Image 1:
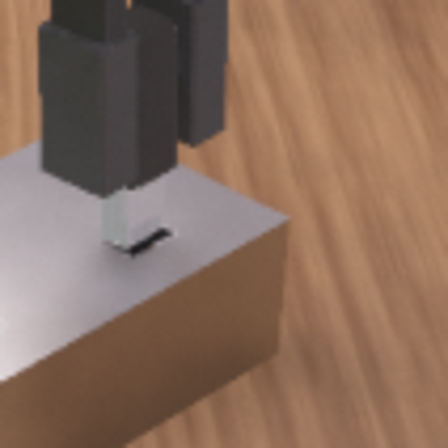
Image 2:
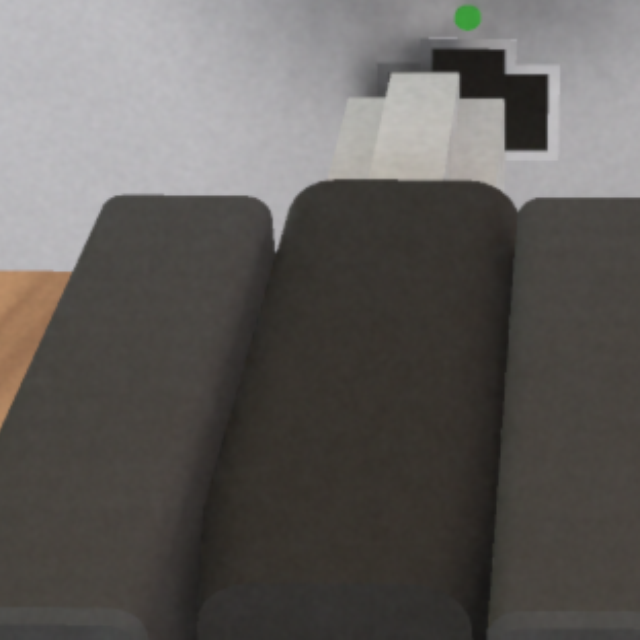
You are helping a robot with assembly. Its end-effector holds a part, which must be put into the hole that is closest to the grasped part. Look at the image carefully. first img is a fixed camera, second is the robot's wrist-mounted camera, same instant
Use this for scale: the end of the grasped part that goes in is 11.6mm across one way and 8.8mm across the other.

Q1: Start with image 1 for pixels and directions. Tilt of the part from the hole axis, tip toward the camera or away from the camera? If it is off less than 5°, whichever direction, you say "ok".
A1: ok

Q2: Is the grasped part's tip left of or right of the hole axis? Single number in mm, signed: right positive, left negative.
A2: -1.8

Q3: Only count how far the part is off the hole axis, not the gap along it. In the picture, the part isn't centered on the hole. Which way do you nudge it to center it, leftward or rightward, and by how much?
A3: Rightward, 1.8 mm

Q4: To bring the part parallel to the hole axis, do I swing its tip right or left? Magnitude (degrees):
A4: Left, 2°

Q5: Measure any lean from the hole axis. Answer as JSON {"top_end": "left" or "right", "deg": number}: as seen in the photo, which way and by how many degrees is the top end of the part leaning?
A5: {"top_end": "left", "deg": 2}

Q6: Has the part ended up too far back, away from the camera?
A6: No
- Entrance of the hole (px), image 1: (141, 237)
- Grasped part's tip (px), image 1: (132, 232)
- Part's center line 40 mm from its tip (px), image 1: (132, 55)
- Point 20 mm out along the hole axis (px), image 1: (145, 152)
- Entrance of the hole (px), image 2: (469, 112)
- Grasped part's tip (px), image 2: (428, 134)
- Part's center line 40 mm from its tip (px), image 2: (357, 559)
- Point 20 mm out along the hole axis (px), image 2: (452, 289)
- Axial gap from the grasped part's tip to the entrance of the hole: 2.6 mm
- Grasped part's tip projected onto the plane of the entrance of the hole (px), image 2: (430, 114)
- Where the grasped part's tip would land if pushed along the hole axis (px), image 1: (132, 243)

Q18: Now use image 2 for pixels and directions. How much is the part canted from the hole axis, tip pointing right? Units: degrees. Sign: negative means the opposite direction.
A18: 1
